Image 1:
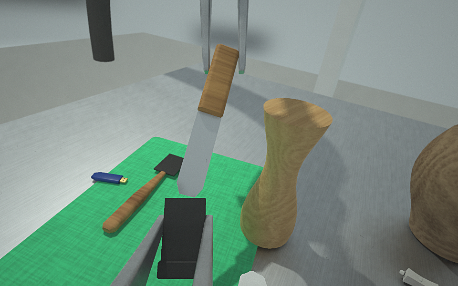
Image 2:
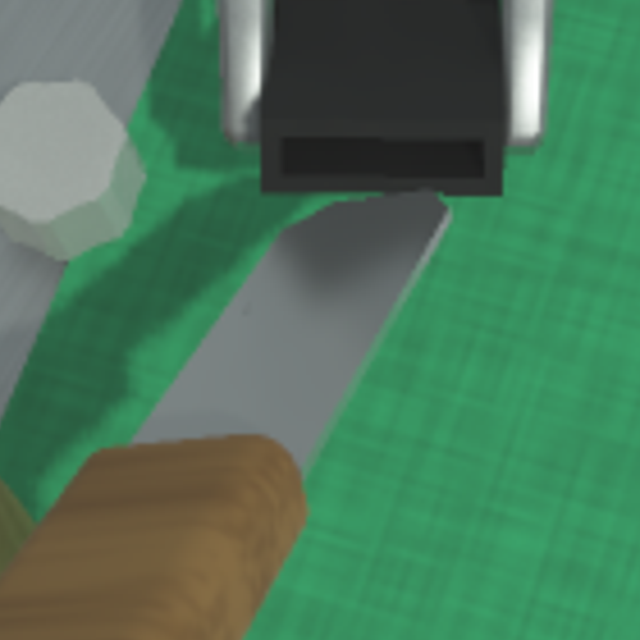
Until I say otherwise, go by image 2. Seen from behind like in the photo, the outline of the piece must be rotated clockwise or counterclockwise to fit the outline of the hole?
clockwise
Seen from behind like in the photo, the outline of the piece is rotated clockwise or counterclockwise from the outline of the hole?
counterclockwise
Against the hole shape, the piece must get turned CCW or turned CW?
CW
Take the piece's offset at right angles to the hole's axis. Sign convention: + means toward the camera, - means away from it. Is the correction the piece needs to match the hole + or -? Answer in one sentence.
The correction is +.
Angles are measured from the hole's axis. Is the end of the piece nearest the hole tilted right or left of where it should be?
right
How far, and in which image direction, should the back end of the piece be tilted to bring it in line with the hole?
13.5° to the right
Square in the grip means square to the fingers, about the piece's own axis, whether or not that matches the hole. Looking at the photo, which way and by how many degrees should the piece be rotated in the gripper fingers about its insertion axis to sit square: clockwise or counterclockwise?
clockwise, 14.2°
